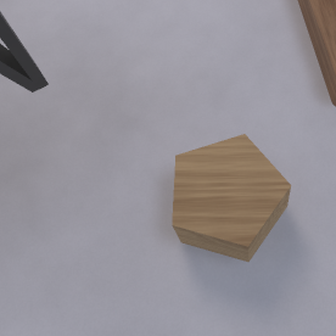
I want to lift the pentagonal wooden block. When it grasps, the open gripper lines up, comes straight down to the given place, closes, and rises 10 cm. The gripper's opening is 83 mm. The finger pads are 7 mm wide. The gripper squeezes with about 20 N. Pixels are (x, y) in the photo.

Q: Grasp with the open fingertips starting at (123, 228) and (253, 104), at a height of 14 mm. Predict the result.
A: It slips out as the fingers close.
